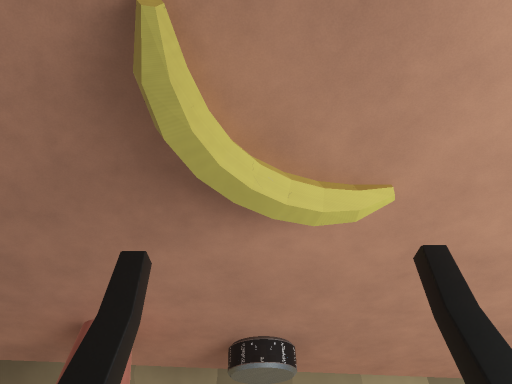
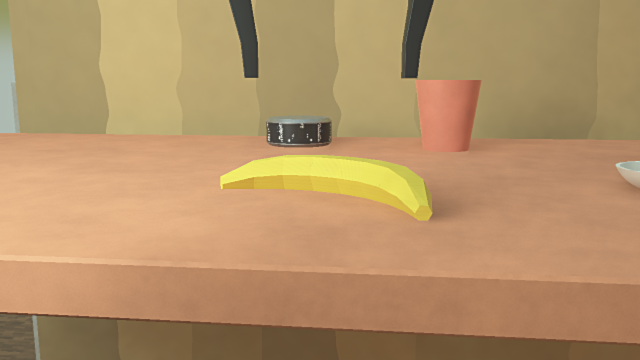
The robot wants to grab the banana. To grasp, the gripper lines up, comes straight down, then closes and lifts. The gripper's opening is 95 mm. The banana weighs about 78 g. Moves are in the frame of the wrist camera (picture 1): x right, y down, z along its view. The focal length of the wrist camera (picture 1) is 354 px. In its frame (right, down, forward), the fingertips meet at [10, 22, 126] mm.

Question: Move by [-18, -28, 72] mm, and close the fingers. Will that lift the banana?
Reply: No.

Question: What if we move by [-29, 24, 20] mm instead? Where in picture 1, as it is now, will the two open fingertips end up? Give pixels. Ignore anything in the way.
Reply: [92, 308] and [324, 303]

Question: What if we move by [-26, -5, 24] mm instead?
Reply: [105, 235] and [329, 230]
